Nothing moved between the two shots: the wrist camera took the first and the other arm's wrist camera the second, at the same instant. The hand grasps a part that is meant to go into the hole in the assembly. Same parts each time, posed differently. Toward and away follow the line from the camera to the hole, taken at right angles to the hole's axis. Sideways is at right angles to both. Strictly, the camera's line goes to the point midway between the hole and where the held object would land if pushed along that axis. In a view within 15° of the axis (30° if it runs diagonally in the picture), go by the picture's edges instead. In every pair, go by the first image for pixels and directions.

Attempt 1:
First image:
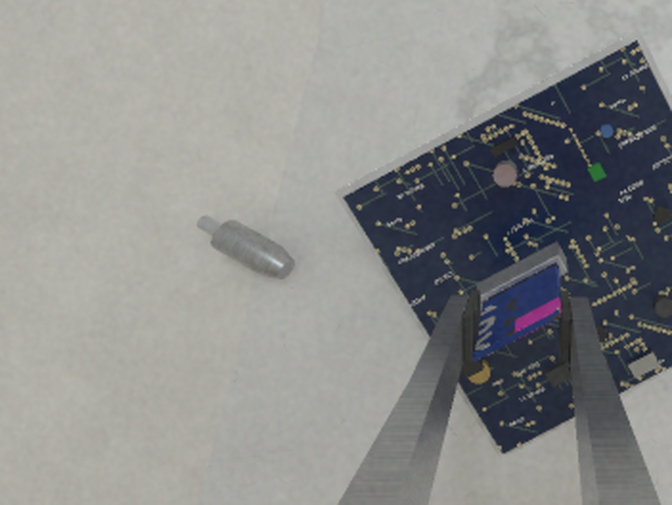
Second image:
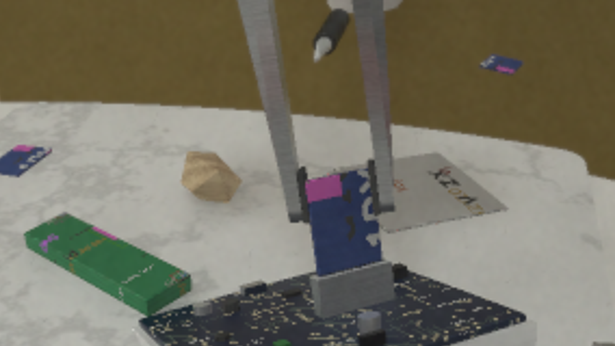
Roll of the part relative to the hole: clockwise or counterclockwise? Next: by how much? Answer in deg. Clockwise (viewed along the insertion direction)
0°
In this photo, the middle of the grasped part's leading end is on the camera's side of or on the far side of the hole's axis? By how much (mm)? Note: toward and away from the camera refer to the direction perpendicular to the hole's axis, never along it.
0.0 mm
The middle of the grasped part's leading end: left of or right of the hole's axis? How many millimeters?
right, 0.1 mm
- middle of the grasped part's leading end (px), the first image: [521, 286]
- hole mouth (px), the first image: [520, 286]

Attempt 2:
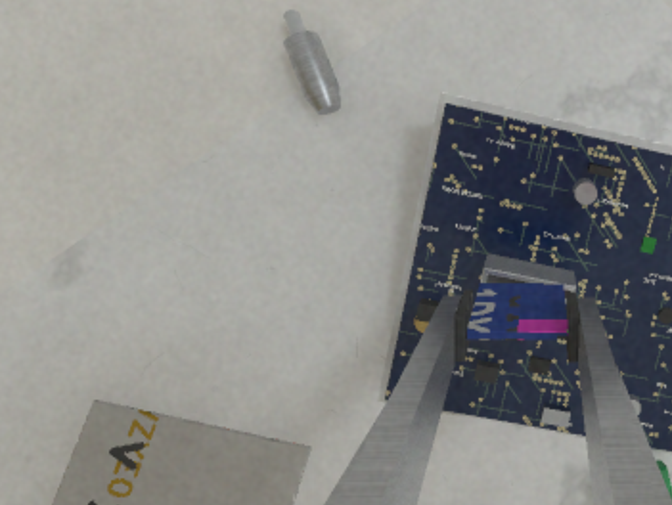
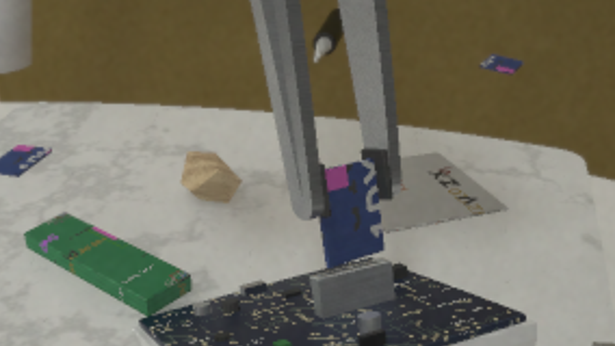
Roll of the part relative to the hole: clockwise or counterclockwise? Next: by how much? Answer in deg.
counterclockwise, 11°
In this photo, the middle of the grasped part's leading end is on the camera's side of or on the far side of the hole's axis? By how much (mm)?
camera's side, 1.2 mm
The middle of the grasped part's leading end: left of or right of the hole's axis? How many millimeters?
left, 1.8 mm
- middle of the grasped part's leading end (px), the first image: [522, 286]
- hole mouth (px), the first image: [528, 287]

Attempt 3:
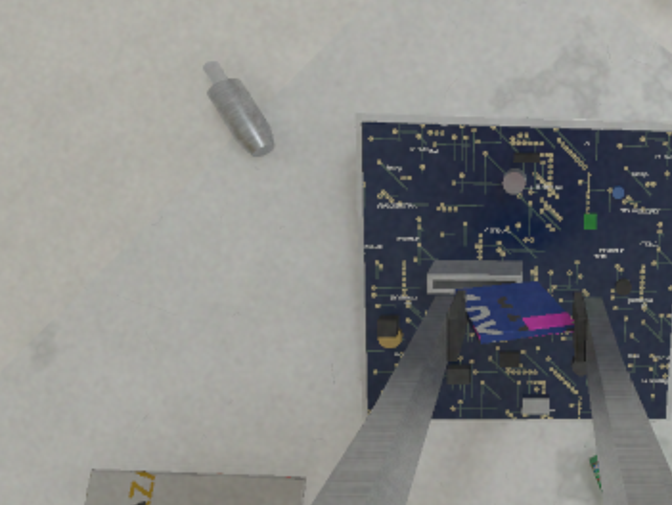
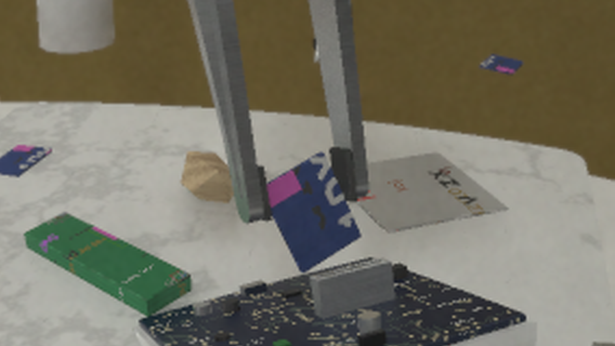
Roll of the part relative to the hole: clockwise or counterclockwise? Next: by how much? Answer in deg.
0°
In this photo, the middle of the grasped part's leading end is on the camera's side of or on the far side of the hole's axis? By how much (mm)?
camera's side, 3.1 mm
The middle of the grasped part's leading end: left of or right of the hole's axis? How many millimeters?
right, 6.6 mm
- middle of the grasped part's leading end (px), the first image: [496, 288]
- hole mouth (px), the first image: [474, 284]

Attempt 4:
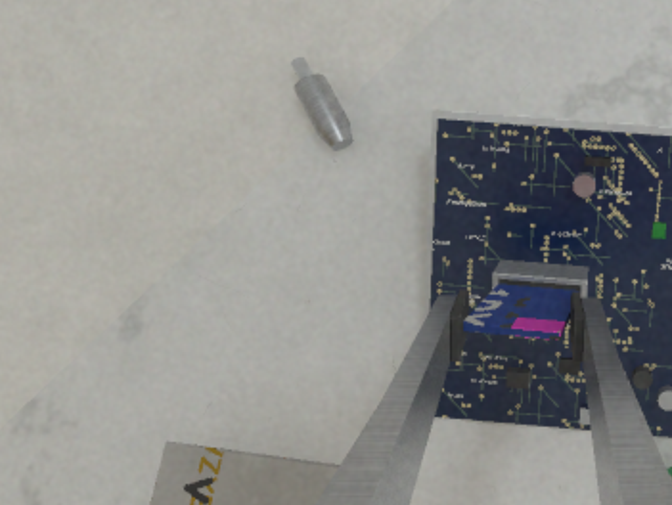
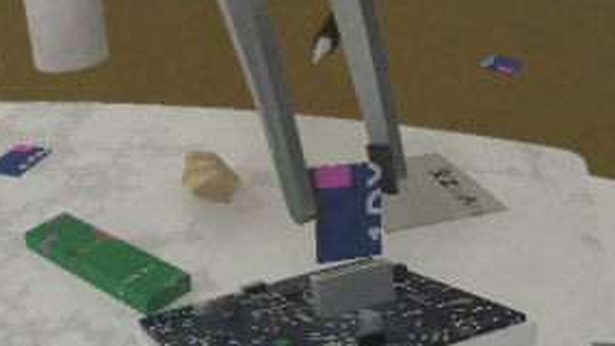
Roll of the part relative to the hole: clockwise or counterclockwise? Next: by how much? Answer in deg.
counterclockwise, 2°
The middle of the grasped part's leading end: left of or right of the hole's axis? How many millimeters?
0.0 mm
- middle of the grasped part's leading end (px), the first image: [538, 290]
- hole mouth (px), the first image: [539, 286]

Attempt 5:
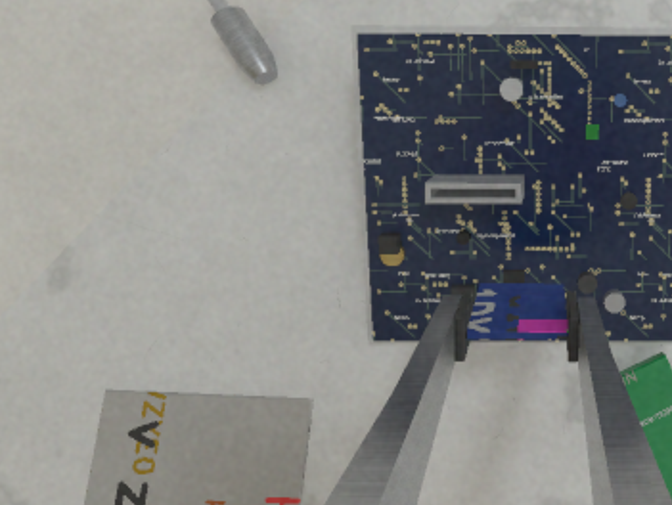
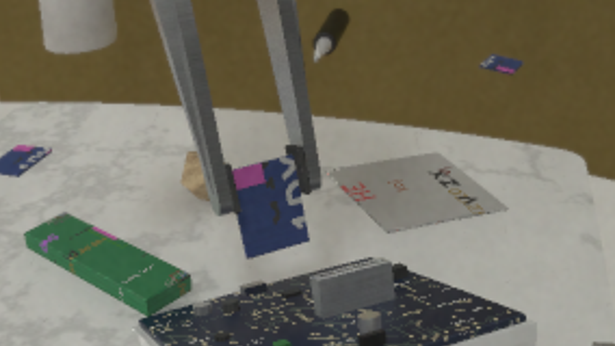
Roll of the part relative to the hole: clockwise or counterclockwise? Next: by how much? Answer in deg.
clockwise, 2°
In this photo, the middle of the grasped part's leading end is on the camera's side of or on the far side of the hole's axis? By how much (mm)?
far side, 18.7 mm
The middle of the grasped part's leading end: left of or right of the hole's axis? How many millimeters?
right, 23.5 mm
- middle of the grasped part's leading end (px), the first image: [522, 286]
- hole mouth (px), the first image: [472, 193]

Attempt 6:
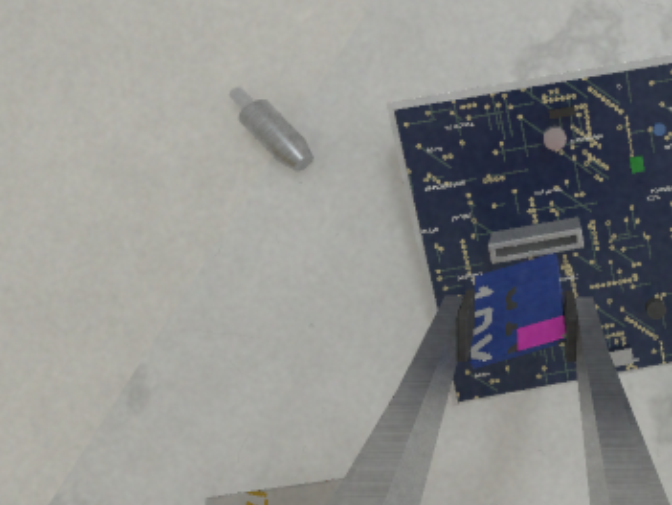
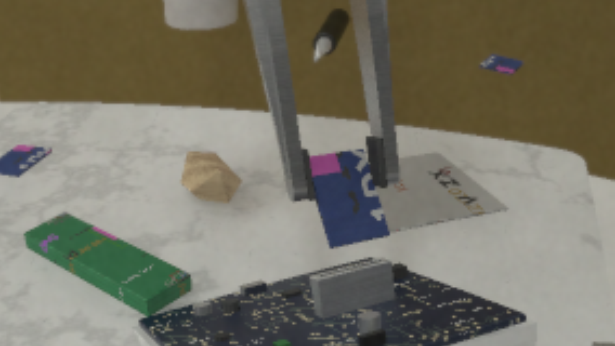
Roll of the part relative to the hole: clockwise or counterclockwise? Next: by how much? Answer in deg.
counterclockwise, 8°
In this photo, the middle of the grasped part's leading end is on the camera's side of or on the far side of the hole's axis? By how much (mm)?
far side, 4.2 mm
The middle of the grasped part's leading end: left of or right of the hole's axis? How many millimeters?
left, 5.4 mm
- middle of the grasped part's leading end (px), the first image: [516, 266]
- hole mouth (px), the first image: [536, 246]
